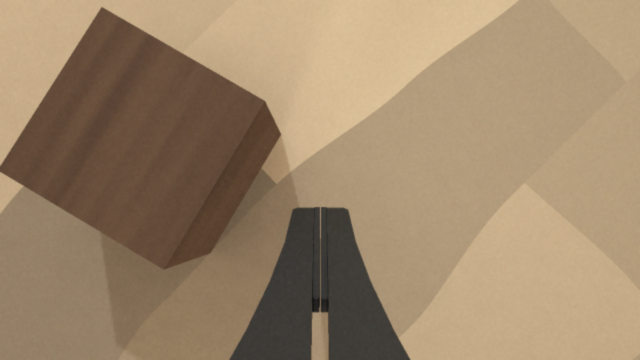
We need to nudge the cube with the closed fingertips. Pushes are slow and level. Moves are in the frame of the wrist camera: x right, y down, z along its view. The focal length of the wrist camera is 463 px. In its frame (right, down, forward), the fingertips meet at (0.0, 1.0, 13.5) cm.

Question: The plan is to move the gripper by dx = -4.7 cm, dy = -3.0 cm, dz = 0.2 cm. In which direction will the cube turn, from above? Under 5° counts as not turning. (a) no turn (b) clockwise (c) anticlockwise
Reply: c

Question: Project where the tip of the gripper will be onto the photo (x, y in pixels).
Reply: (160, 112)

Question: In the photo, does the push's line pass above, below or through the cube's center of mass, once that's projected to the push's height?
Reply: Above it

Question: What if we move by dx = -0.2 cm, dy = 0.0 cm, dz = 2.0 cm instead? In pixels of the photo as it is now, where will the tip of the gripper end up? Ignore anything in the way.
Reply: (312, 209)

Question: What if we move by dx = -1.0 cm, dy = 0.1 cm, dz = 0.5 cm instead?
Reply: (288, 215)

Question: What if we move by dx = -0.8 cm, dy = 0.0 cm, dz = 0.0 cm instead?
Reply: (292, 213)

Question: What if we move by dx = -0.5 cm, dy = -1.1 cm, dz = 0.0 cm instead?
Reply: (304, 174)

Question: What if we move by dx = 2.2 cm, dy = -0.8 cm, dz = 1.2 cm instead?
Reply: (388, 186)

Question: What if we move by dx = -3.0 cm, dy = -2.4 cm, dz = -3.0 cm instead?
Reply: (188, 116)
